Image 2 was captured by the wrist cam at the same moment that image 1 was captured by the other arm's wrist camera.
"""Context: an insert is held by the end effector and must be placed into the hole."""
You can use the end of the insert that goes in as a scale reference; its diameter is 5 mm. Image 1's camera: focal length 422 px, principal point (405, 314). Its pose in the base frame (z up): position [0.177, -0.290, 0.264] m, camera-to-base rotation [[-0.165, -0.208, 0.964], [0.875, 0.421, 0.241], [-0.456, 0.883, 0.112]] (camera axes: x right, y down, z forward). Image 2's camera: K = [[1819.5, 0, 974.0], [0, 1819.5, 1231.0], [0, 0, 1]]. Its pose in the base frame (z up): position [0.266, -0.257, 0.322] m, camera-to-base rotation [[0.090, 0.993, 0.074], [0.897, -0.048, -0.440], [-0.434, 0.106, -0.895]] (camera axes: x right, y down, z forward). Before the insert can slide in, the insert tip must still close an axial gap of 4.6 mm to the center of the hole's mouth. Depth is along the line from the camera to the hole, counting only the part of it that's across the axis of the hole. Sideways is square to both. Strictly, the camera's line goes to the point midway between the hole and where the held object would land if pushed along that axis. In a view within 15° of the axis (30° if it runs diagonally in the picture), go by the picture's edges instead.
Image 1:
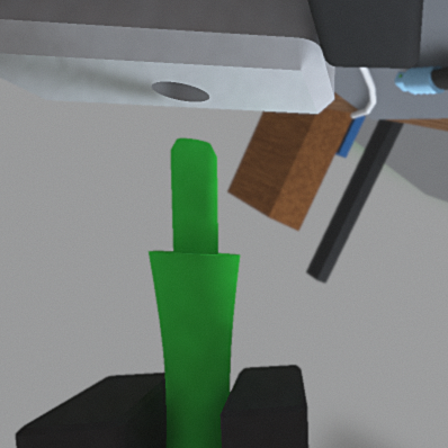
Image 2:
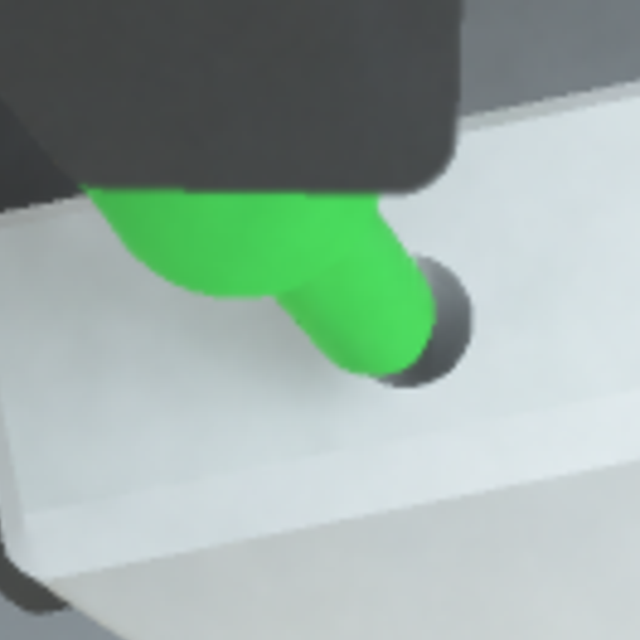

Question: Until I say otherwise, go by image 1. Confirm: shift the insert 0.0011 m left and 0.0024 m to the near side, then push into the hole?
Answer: No. Tilt the insert's back end 2° to the near side, pivoting on its tip. Then make that move, and slide it straight in.
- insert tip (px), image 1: (193, 142)
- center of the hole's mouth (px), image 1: (181, 92)
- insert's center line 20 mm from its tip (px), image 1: (197, 308)
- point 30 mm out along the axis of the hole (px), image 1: (191, 355)
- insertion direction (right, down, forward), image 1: [0.03, -0.99, -0.13]
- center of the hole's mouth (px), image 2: (406, 321)
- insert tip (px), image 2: (383, 327)
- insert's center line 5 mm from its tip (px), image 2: (335, 265)
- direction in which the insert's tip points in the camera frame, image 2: [0.04, -0.03, 1.00]
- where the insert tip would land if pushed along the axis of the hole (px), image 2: (420, 381)
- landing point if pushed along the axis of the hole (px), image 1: (192, 101)
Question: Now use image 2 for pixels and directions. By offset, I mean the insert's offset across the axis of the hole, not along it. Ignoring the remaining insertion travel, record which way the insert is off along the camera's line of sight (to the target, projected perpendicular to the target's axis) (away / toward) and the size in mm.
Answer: Toward, 2.5 mm
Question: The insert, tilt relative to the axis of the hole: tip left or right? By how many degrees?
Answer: right, 2°
